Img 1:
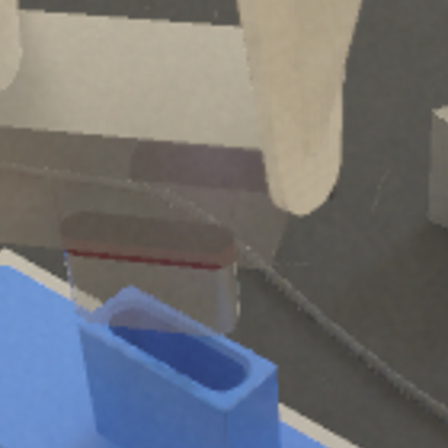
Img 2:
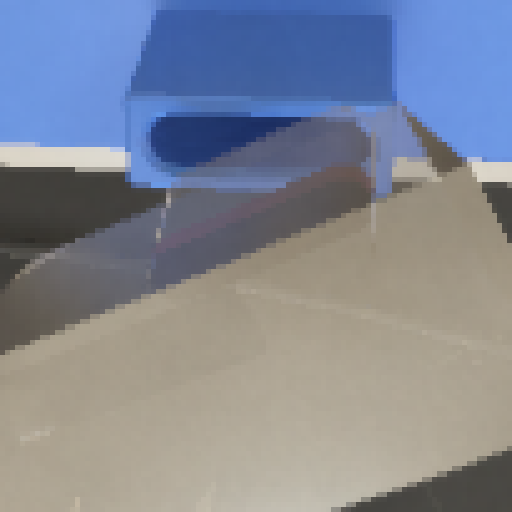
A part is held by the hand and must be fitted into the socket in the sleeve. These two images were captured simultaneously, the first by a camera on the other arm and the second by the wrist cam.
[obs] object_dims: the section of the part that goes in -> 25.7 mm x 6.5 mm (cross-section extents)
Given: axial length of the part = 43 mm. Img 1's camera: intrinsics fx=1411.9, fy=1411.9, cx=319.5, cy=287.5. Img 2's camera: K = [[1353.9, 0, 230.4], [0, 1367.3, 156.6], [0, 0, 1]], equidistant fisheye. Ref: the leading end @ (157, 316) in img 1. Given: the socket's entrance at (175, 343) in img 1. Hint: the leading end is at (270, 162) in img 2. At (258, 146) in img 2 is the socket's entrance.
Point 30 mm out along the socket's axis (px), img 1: (156, 188)
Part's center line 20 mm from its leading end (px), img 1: (143, 212)
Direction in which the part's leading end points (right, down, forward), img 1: [0.02, 0.75, 0.66]
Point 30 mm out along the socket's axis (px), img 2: (235, 297)
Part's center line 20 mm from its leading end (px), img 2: (256, 262)
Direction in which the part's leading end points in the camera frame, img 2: [0.09, -0.49, 0.86]
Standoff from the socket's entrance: 5.8 mm
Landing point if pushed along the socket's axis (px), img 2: (273, 137)
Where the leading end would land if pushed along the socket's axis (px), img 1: (160, 344)

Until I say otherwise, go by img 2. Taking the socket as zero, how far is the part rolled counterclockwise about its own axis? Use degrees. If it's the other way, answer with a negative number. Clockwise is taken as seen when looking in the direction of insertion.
+28

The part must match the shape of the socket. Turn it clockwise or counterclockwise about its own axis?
Clockwise

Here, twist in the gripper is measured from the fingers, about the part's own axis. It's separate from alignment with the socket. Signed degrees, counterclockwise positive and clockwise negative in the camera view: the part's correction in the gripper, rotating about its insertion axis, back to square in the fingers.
-28°

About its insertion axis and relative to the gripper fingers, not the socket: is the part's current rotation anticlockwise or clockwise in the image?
anticlockwise

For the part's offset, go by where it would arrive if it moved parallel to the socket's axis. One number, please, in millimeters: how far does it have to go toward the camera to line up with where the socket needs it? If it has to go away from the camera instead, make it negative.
-1.5 mm

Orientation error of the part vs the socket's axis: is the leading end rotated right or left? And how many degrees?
0°

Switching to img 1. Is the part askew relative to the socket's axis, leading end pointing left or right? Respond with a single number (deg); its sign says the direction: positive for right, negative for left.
0
